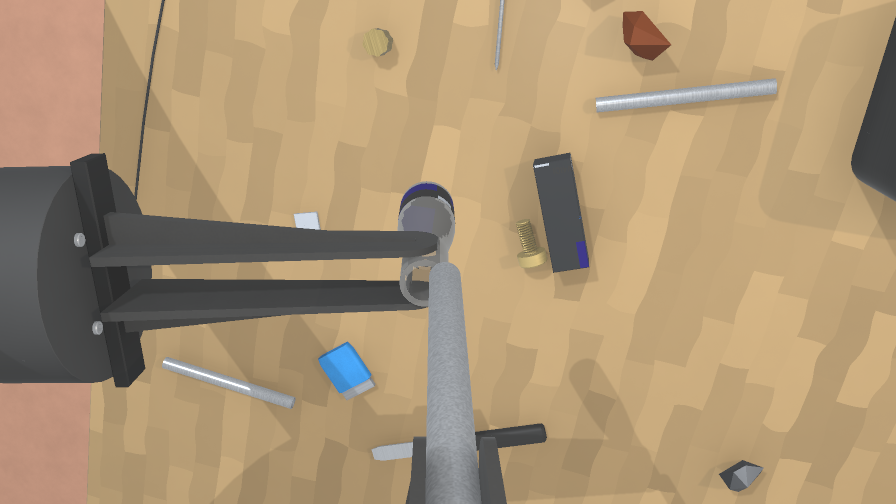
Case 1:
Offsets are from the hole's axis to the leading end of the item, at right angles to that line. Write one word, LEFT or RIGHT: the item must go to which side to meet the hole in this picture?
LEFT
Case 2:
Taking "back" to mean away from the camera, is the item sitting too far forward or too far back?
too far forward
